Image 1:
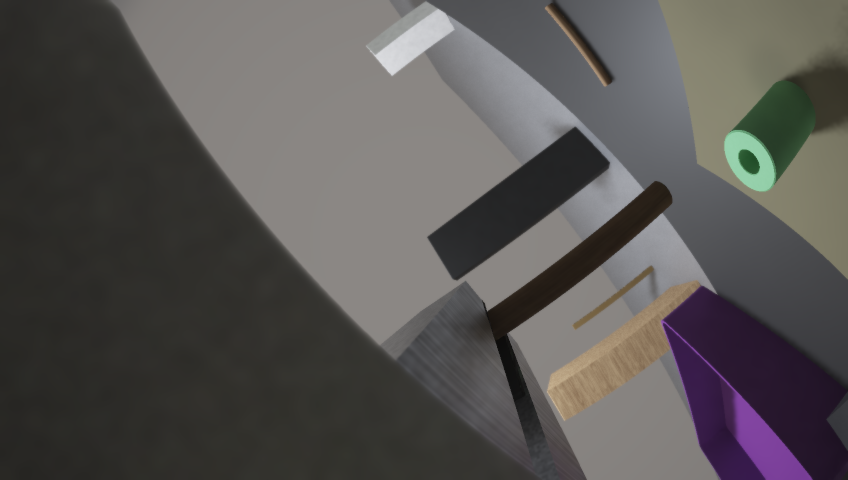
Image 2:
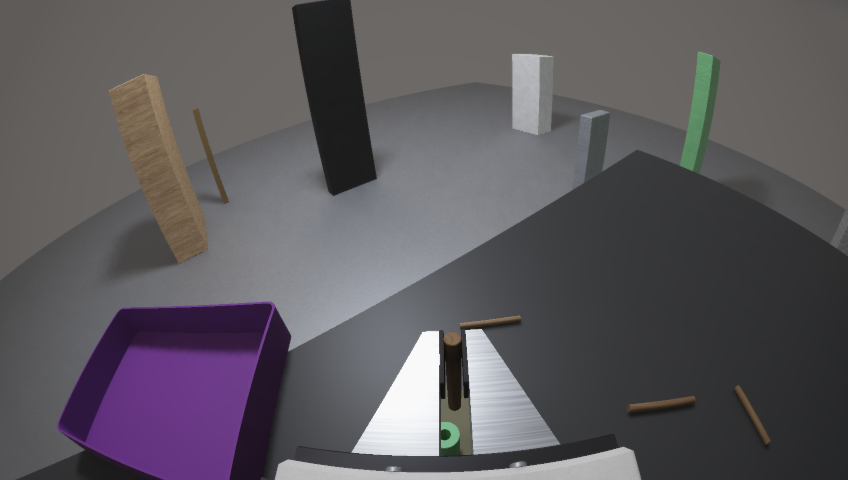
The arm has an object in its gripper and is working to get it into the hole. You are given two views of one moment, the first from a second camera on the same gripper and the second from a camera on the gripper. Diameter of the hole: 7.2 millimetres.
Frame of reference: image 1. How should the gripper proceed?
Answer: Shift the object 9.5 mm down in the image and 2.3 mm toward the camera. Then push it straight in.
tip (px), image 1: [663, 192]
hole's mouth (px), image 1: [748, 162]
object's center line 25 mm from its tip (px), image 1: [587, 256]
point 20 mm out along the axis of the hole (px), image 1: [706, 207]
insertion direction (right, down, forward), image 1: [0.78, -0.58, -0.22]
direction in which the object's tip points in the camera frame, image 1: [0.78, -0.59, -0.19]
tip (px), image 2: [454, 405]
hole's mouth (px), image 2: [444, 434]
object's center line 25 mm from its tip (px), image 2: [454, 384]
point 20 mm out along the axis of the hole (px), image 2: [443, 422]
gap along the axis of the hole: 25.9 mm
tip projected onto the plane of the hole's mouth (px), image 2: [455, 423]
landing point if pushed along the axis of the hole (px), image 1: [722, 137]
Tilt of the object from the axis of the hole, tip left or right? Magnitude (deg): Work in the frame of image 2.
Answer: 0.0 degrees
